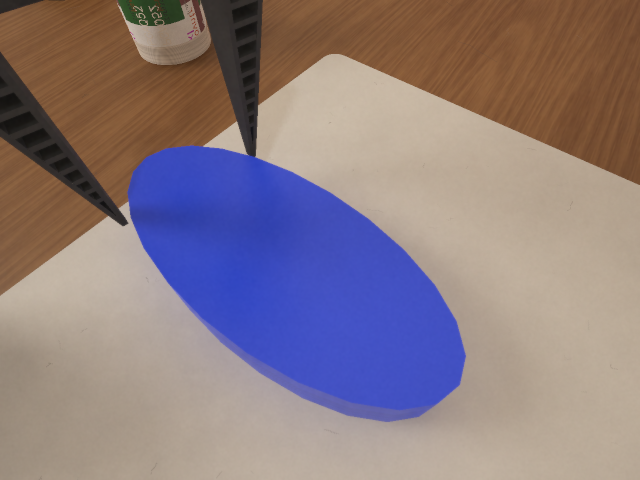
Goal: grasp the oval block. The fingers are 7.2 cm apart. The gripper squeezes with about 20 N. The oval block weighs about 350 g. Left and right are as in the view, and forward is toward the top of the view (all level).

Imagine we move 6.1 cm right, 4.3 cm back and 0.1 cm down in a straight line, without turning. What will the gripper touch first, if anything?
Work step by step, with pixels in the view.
Path of the gripper's tip: (191, 186) to (304, 256)
Height above the table: 2.5 cm to 2.4 cm
After 0.9 cm, a finger hits the oval block at (134, 225).
Answer: The oval block
